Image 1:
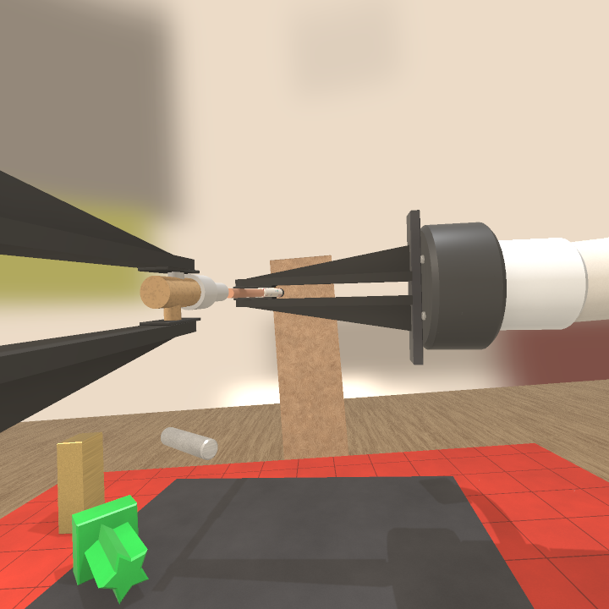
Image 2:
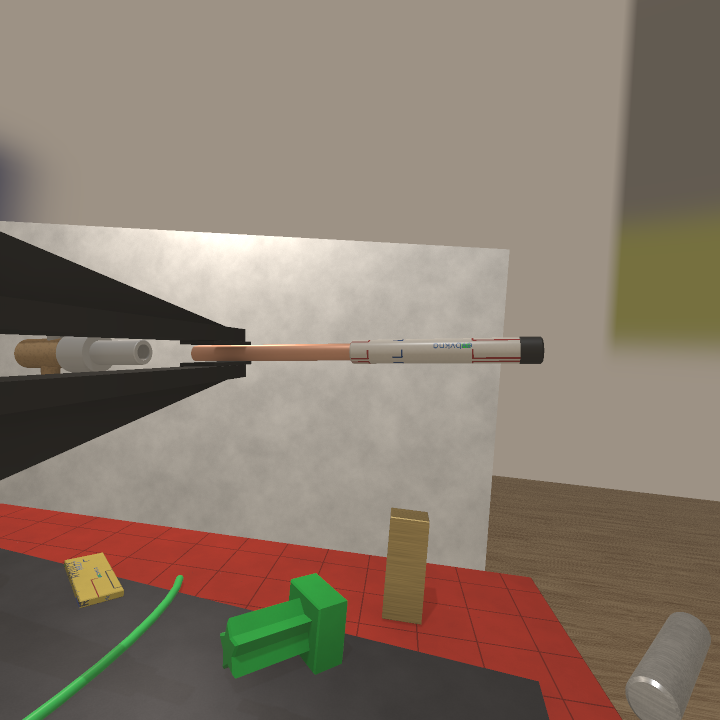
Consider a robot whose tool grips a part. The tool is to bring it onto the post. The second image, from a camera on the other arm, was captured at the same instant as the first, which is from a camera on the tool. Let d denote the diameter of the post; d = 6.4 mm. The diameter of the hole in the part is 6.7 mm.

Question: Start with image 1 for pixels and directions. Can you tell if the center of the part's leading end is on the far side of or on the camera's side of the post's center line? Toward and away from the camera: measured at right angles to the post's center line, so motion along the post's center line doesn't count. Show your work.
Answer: Image 1: leading end at (220, 292), post at (229, 293)
Image 2: leading end at (143, 352), post at (196, 353)
Let g be the gap along the axis, d the offset away from image 1's camera, and s the offset downward in image 1
s ≈ -0.8 mm
In image 1 it looks 4.9 mm out along the axis: 0.38 g + 0.92 d = 4.9
In image 2 it looks 20.5 mm out along the axis: 0.8 g - 0.59 d - 0.01 s = 20.5
Solving: g = 22.6 mm, d = -4.0 mm
=> camera's side

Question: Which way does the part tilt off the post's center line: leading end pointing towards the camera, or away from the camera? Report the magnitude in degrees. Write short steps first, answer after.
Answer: Leading end at (220, 292)
50 mm back along its center line: (173, 292)
If it were straight, that would be at (173, 292)
The difference has a component of 0.0 px towards the camera
At about 2.09 px/mm, that's 0.0 / 2.09 = 0.0 mm
Its rear end leans asin(0.0 / 50) = 0° that way
=> 0 degrees

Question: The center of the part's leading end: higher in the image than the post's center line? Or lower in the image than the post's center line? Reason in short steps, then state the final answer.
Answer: Leading end at (220, 292), post at (229, 293)
Gap along the axis ≈ 22.5 mm
Pushed straight on, it lands at (235, 292)
Its miss has a component of 1.3 px up in the image
Scale that way ≈ 1.56 px/mm
Offset = 1.3 / 1.56 = 0.8 mm
=> higher
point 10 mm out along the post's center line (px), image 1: (222, 293)
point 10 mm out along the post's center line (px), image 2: (175, 353)
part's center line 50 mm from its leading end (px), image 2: (51, 353)
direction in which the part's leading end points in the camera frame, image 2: [0.97, -0.01, -0.26]
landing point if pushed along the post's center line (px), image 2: (189, 351)
